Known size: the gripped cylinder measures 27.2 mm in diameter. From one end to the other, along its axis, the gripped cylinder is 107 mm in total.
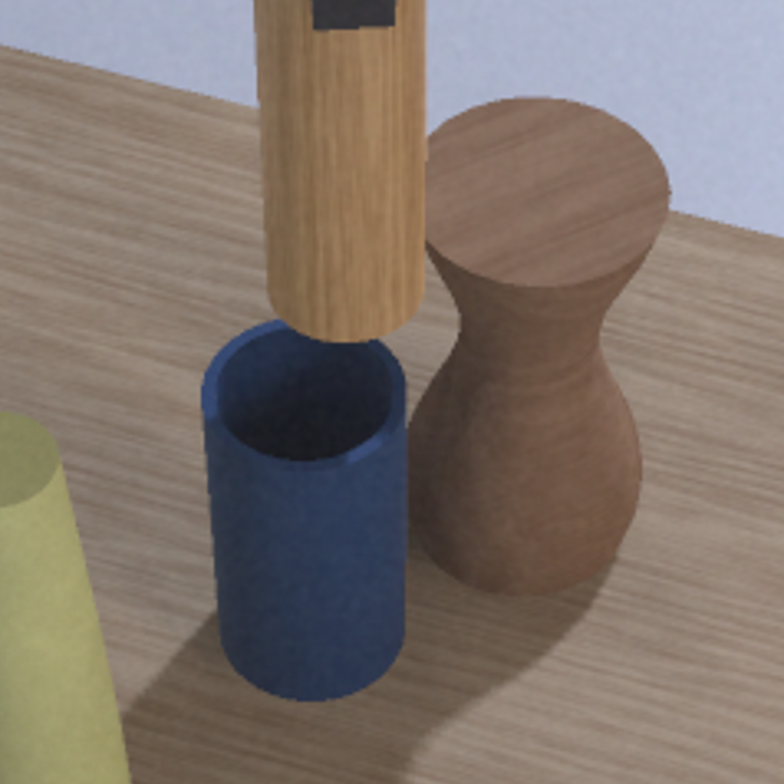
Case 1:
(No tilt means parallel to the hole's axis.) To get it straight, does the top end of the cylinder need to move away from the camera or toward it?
Toward

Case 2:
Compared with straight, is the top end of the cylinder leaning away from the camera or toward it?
Away

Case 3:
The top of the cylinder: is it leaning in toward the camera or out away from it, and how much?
Out away from the camera, 3 degrees

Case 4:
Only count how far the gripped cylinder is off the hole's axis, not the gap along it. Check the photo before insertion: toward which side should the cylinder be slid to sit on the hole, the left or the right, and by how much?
The left, 7.8 mm

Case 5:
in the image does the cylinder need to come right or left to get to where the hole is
left

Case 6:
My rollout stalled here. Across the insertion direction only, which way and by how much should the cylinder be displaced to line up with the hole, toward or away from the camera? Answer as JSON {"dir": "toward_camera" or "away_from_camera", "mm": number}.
{"dir": "toward_camera", "mm": 5.4}
